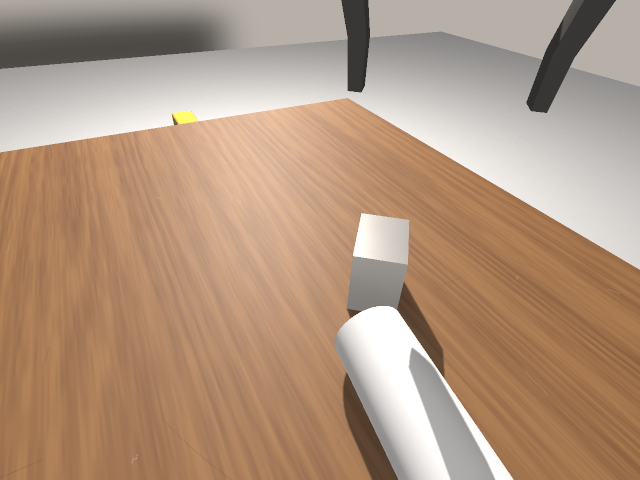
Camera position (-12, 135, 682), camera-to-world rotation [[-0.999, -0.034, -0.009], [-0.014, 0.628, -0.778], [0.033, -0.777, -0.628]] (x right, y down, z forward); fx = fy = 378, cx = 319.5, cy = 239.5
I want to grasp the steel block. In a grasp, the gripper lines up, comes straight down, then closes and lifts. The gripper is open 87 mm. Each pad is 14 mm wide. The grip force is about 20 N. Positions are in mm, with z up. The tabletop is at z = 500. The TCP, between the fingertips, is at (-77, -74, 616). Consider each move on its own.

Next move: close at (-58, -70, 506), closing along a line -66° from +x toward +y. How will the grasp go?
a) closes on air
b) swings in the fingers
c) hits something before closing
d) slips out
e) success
d

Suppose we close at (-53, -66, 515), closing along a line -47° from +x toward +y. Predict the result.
It slips out as the fingers close.

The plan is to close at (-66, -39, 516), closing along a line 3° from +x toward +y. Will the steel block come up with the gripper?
Yes

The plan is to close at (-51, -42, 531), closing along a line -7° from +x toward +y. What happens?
It's held firmly, and lifts cleanly.

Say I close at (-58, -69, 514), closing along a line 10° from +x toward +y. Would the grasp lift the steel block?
No.

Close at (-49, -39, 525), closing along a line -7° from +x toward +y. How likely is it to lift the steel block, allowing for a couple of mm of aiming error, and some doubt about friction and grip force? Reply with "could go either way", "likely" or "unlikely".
likely

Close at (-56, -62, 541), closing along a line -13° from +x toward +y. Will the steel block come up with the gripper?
Yes

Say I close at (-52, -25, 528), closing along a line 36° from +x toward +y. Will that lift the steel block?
No

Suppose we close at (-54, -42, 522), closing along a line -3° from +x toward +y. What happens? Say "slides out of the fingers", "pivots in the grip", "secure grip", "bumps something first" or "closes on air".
secure grip

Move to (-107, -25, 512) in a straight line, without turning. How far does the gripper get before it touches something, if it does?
About 83 mm

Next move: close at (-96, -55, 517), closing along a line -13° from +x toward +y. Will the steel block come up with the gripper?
No

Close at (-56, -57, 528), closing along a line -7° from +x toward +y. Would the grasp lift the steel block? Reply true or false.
true
